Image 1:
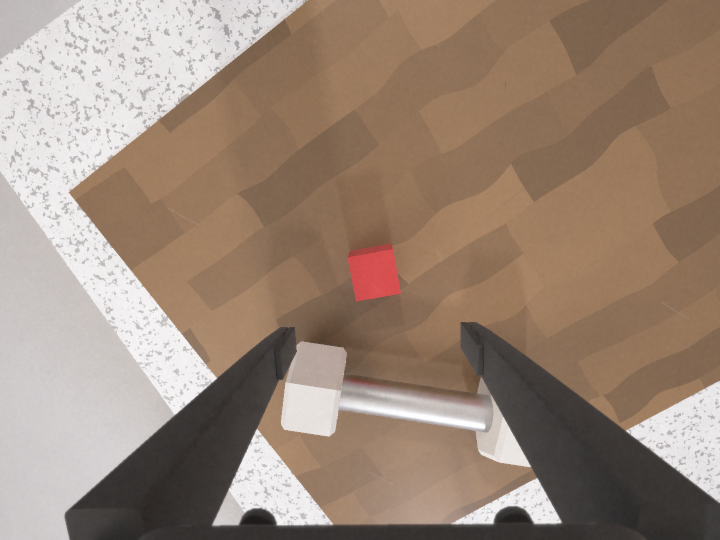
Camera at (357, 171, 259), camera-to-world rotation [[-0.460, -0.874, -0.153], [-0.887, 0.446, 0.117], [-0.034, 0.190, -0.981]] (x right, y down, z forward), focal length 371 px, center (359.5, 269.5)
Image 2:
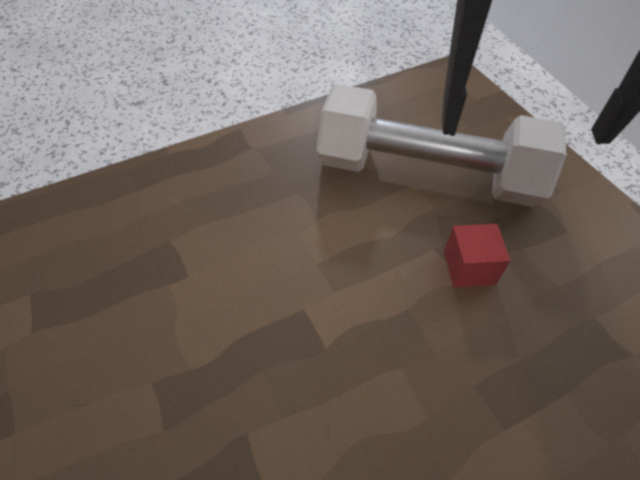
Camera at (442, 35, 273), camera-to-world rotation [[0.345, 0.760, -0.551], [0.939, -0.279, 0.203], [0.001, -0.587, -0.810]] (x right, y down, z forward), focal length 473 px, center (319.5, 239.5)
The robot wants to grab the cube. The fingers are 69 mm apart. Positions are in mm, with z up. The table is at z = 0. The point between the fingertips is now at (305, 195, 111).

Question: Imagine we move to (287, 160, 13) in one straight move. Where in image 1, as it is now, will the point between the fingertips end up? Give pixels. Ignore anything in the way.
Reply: (433, 283)

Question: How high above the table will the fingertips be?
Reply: 13 mm

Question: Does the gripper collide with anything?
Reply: Yes

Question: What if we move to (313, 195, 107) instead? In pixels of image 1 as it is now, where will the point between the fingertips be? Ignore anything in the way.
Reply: (369, 318)

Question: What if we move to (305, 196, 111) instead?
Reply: (375, 338)

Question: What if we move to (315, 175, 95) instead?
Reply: (405, 285)

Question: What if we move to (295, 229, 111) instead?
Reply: (318, 389)
